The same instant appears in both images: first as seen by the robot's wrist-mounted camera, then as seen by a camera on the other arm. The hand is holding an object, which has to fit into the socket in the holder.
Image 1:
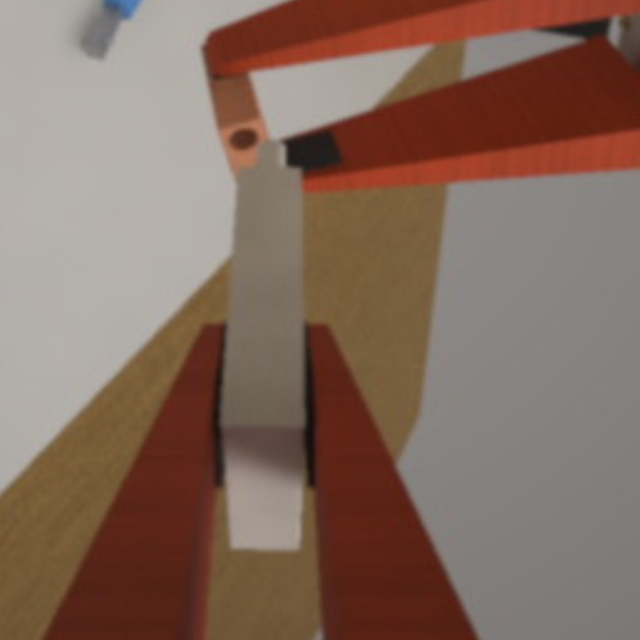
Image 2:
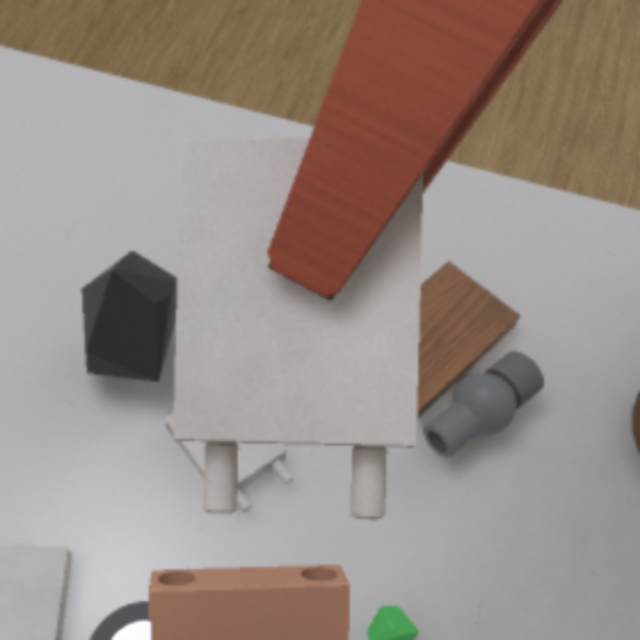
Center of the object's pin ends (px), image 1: (271, 191)
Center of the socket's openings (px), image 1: (256, 178)
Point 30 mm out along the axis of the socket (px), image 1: (278, 273)
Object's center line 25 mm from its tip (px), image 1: (268, 279)
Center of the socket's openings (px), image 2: (248, 576)
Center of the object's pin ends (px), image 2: (293, 514)
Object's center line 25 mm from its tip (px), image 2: (296, 383)
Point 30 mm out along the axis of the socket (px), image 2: (247, 426)
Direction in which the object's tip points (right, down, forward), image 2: [-0.03, 1.00, 0.00]
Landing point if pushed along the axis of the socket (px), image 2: (292, 581)
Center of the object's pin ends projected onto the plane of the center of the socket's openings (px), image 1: (261, 152)

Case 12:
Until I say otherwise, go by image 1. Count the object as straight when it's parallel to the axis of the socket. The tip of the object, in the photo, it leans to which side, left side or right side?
right

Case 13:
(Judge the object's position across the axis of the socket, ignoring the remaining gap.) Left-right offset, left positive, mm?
-2.8 mm

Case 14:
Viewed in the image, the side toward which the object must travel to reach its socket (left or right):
Left

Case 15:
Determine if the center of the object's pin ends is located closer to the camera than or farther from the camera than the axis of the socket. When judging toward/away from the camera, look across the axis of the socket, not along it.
Closer

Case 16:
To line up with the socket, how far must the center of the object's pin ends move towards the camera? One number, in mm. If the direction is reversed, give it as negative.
-8.5

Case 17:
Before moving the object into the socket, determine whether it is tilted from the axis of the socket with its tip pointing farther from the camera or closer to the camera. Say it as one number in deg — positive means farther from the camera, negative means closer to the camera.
+2

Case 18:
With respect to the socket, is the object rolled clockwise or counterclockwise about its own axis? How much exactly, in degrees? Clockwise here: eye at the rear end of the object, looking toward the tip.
12° clockwise

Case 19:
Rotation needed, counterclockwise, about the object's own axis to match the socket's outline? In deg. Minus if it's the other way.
+12
